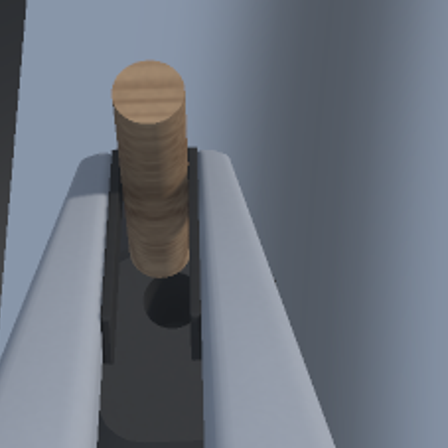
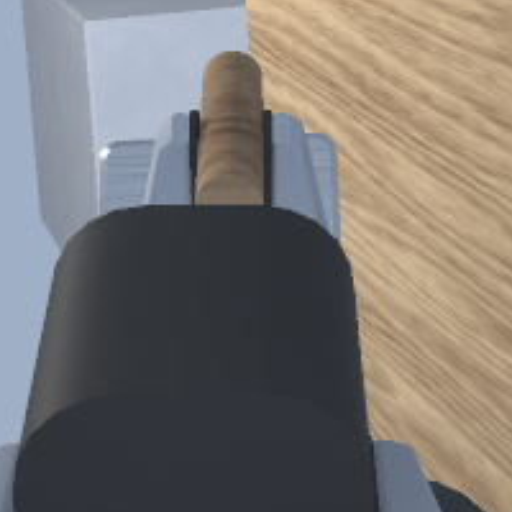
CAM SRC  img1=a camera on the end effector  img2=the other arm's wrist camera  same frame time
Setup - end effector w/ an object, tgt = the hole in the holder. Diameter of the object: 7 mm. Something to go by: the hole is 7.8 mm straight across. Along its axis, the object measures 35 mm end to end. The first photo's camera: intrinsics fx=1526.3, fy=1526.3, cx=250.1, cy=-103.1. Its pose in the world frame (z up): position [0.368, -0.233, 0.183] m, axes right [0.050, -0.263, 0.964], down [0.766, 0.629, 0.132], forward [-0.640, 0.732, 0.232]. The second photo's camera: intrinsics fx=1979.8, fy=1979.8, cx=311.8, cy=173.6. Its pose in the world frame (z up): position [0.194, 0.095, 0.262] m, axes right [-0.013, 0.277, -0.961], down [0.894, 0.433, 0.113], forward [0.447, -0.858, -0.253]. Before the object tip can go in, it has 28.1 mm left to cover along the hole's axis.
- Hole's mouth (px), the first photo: (172, 299)
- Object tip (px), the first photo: (160, 248)
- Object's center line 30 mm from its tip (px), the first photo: (150, 115)
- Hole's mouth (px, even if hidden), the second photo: (216, 284)
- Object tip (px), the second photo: (229, 206)
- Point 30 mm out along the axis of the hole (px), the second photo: (221, 145)
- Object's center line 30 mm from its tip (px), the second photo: (232, 93)
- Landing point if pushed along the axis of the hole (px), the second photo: (225, 344)
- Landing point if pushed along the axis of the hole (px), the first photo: (168, 344)
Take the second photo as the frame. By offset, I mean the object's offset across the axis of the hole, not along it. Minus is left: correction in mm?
-1.0 mm
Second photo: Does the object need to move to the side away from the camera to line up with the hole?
No
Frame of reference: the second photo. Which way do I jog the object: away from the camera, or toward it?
toward
